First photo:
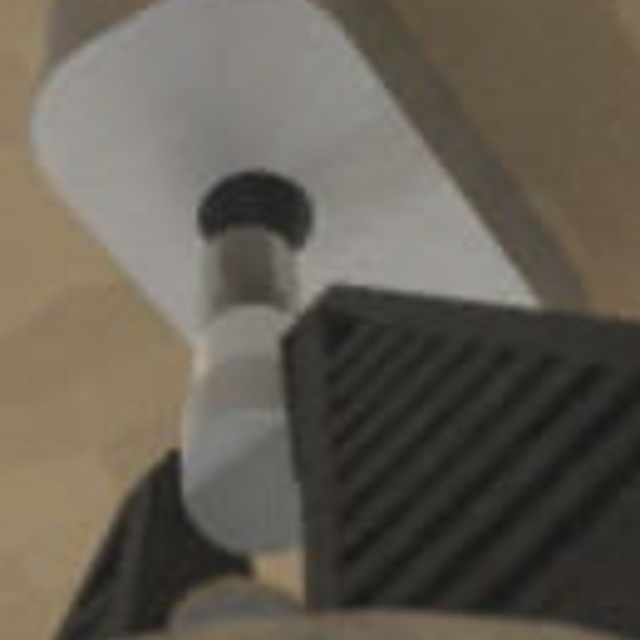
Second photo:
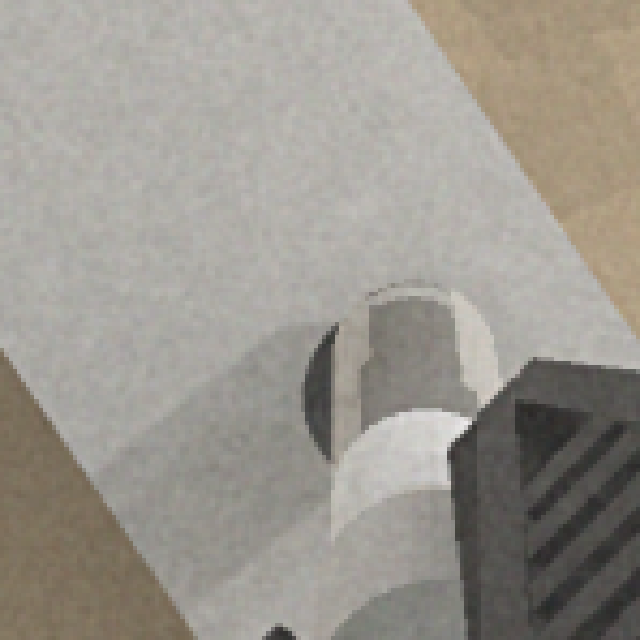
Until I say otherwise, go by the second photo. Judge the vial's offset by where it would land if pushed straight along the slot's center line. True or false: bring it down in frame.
True
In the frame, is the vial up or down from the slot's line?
It's up from the line in the frame.
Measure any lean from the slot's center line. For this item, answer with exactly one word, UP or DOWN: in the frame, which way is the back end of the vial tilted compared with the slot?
DOWN
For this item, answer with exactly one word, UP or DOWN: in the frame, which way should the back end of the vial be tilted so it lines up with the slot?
UP
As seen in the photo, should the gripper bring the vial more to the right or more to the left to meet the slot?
It should bring it more to the left.
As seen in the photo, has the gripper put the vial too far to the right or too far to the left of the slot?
It has put it too far to the right.
